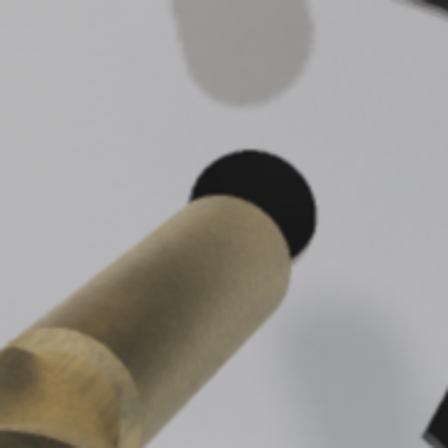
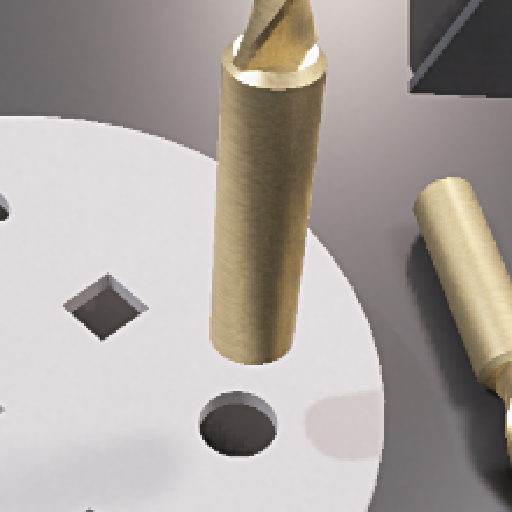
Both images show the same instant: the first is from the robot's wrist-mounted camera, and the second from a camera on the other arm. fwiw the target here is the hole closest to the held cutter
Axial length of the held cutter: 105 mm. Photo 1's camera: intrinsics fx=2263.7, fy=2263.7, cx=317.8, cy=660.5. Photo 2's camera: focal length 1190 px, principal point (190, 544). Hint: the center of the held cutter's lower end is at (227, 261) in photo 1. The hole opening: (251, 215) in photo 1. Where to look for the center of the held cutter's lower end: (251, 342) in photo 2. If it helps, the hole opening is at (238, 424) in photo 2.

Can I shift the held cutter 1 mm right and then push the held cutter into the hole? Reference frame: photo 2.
No. That move goes the wrong way. Swing the held cutter's rear end 9° toward the camera, pivoting on its leading end. Move the held cutter 1 mm left. Then slide it straight in.
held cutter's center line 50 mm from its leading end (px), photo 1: (43, 427)
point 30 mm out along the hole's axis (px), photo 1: (218, 293)
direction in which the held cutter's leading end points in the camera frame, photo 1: [0.24, -0.40, 0.88]
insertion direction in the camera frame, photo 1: [0.07, -0.42, 0.91]
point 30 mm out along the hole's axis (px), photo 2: (247, 308)
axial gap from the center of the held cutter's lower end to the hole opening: 22 mm
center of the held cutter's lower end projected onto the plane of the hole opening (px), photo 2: (243, 424)
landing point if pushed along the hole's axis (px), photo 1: (251, 205)
